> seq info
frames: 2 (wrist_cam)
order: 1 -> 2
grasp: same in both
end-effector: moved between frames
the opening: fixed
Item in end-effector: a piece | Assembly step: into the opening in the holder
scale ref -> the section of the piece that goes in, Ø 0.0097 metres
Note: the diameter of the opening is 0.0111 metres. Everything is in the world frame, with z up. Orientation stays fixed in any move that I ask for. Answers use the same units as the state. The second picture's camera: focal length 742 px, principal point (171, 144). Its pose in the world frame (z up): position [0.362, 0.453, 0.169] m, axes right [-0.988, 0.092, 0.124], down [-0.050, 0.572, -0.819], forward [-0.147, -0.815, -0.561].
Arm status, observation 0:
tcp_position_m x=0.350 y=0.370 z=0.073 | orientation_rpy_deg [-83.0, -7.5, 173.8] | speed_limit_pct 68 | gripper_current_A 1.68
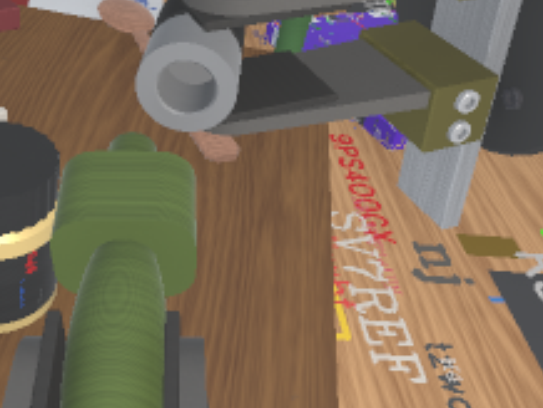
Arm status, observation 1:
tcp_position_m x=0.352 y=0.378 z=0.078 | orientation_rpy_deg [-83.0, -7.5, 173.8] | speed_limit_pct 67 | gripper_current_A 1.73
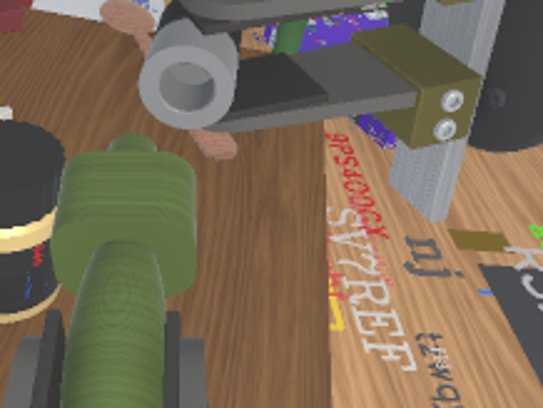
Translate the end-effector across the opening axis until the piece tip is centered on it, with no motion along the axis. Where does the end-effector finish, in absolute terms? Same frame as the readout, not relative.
x=0.344 y=0.380 z=0.089
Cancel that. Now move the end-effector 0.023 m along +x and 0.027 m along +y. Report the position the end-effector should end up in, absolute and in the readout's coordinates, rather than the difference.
x=0.375 y=0.405 z=0.078
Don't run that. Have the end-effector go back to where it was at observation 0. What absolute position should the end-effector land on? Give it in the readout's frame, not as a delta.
x=0.350 y=0.370 z=0.073
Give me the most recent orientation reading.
[-83.0, -7.5, 173.8]
